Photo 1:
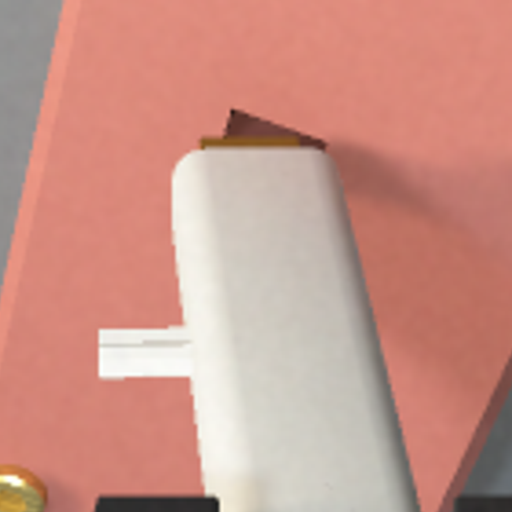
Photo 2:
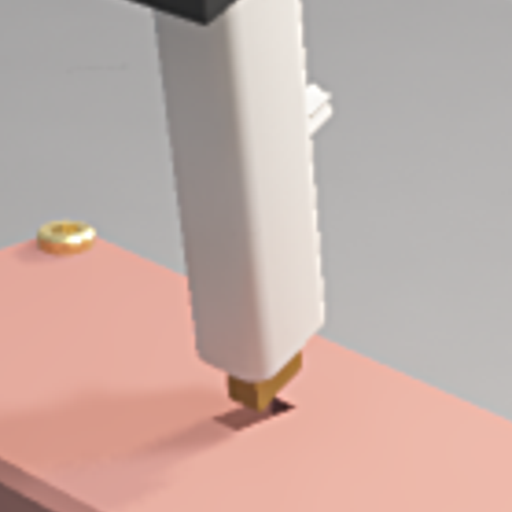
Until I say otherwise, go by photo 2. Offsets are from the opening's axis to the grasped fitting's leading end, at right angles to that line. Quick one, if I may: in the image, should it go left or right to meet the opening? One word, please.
left
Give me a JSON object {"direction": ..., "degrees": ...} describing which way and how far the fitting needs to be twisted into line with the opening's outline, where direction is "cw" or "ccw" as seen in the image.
{"direction": "cw", "degrees": 13.2}
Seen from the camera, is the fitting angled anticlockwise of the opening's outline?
Yes
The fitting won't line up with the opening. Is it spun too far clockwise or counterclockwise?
It's spun 13.2° too far counterclockwise.
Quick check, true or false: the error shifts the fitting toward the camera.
False
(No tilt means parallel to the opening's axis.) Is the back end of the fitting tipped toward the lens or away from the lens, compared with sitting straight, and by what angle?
Toward the lens, 18.9°
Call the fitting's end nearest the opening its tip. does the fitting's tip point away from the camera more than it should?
yes
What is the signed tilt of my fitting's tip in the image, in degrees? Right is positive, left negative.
3.0°
